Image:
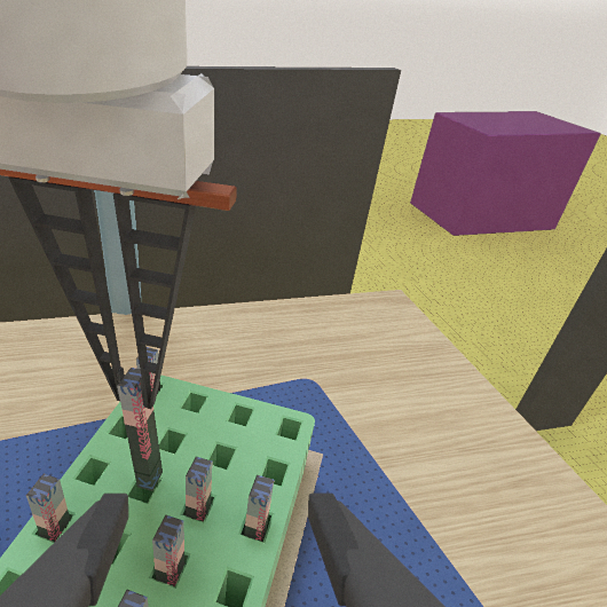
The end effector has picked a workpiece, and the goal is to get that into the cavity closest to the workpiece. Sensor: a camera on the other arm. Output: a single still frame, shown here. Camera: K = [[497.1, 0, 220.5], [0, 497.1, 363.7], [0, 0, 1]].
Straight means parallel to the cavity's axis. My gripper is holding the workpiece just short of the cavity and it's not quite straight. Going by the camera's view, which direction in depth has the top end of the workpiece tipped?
Away from the camera
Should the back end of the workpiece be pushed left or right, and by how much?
Right, 3°
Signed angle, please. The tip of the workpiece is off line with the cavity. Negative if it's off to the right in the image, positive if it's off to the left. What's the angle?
-3°
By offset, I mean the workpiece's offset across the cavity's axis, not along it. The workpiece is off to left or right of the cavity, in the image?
Right
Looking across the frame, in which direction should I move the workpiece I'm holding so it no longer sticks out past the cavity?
To the left.
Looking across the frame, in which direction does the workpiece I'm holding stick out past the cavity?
To the right.
